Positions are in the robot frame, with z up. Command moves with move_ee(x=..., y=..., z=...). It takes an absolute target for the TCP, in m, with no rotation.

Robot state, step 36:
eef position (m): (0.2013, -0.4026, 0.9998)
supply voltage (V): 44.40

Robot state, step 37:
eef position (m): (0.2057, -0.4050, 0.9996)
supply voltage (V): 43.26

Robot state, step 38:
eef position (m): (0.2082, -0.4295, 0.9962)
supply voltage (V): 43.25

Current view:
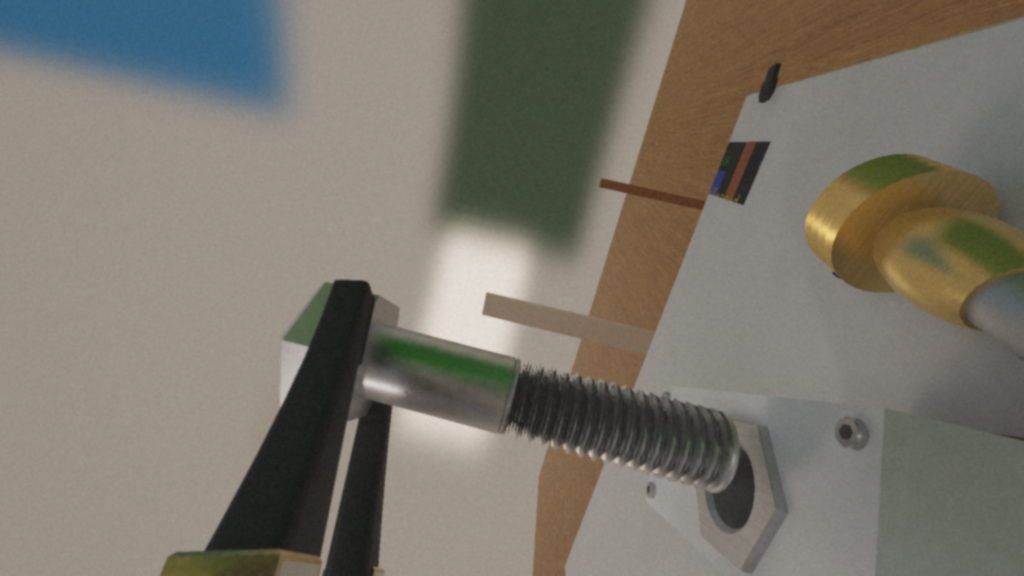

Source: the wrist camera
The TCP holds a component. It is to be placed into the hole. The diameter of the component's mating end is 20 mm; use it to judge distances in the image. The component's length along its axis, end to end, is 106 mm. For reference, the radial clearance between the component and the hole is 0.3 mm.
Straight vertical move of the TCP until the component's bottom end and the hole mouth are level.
move_ee(x=0.2082, y=-0.4295, z=0.9869)
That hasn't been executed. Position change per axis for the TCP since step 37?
(0.0025, -0.0245, -0.0034)
